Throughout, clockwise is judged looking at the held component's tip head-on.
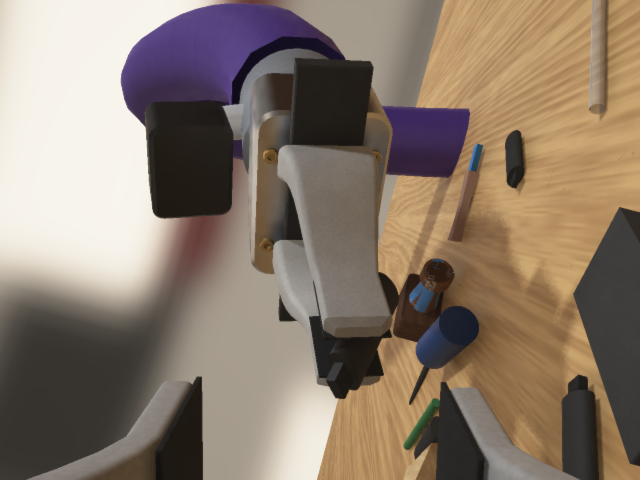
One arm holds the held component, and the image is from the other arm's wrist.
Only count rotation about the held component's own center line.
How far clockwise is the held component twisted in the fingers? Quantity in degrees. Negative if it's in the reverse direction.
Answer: -29
